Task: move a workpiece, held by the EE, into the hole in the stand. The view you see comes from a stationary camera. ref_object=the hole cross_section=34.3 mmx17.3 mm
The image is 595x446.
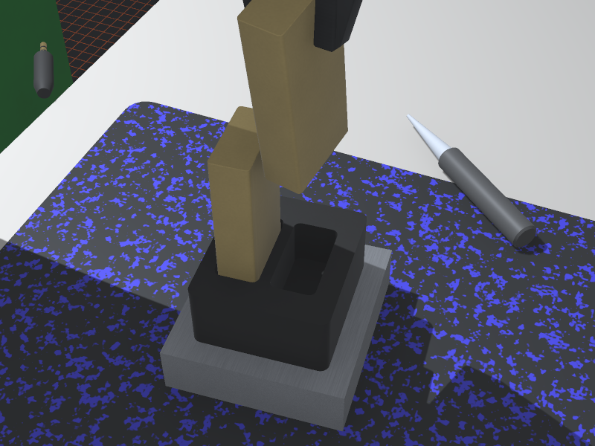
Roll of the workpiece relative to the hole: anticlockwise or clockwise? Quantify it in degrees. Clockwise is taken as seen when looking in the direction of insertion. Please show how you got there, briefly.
Across its tip, its midline runs from (288, 145) to (325, 161)
Matched to the hole, that would run from (285, 149) to (328, 157)
So it's rolled about 16° clockwise
=> 16 degrees clockwise

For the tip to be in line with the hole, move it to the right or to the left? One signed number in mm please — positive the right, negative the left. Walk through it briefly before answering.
Tip at (306, 153), hole at (304, 257)
Gap along the axis ≈ 47.3 mm
Pushed straight in, it lands at (306, 249)
Its miss has a component of 1.8 px to the right
Scale that way ≈ 2.68 px/mm
Offset = 1.8 / 2.68 = 0.7 mm
=> -0.7

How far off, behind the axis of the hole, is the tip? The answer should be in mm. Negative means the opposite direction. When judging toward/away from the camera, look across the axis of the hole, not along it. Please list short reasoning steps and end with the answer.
Tip at (306, 153), hole at (304, 257)
Gap along the axis ≈ 47.3 mm
Pushed straight in, it lands at (306, 249)
Its miss has a component of 8.7 px away from the viewer
Scale that way ≈ 1.95 px/mm
Offset = 8.7 / 1.95 = 4.5 mm
=> +4.5

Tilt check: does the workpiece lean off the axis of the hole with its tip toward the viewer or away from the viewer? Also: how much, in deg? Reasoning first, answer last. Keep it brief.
If it were straight, the workpiece would be seen about 49° from end-on
It's seen about 38° from end-on
Its tail end leans 49 - 38 = 11° toward the viewer, so its tip points away from the viewer
=> 11 degrees away

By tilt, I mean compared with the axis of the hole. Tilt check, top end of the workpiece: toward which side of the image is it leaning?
Left

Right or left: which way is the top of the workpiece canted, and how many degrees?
Left, 4 degrees
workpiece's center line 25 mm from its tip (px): (301, 104)
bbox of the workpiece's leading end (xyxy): [262, 113, 349, 195]
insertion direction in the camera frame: [0.00, 0.71, 0.71]
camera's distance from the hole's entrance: 35.0 cm
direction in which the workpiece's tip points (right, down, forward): [0.07, 0.55, 0.83]
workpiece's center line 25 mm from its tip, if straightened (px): (307, 94)
